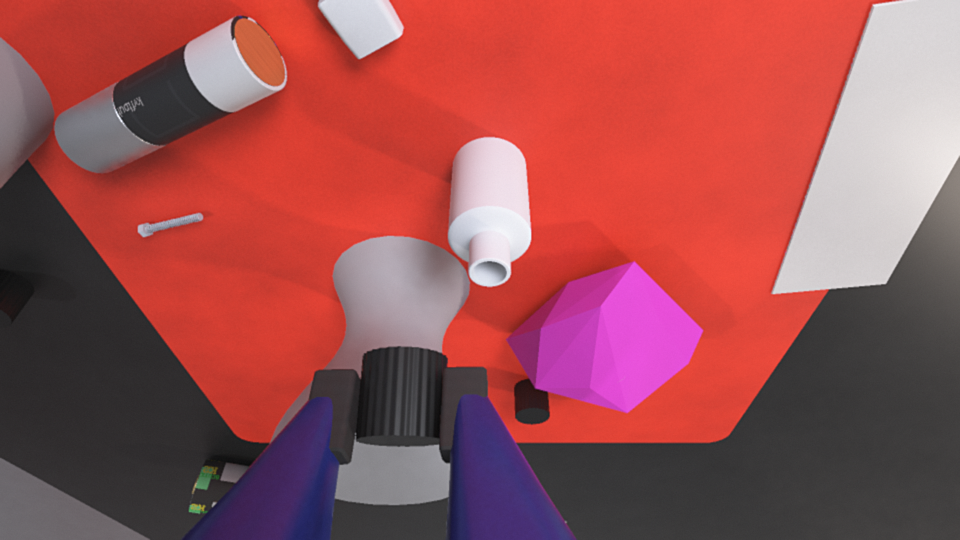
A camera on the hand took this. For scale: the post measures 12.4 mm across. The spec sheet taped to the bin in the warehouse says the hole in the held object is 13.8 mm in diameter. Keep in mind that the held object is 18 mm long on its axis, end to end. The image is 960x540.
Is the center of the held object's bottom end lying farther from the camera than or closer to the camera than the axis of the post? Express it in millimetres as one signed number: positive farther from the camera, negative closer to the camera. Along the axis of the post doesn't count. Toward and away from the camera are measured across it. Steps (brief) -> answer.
Leading end at x=405, y=358, post at x=489, y=273
Gap along the axis ≈ 40.8 mm
Pushed straight on, it lands at x=420, y=229
Its miss has a component of 39.3 px closer to the camera
Scale that way ≈ 2.5 px/mm
Offset = 39.3 / 2.5 = 15.7 mm
Answer: -15.7
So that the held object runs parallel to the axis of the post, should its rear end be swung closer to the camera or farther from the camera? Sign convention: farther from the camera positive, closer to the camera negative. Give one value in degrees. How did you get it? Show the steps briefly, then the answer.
If it were straight, the held object would be seen about 57° from end-on
It's seen about 75° from end-on
Its rear end leans 75 - 57 = 18° farther from the camera, so its leading end points closer to the camera
Answer: -18
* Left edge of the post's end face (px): x=468, y=271
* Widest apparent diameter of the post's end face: 42 px
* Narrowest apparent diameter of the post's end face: 28 px
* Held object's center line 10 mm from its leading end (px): x=403, y=404
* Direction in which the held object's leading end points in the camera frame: [0.00, -0.91, 0.41]
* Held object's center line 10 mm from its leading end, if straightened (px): x=400, y=399
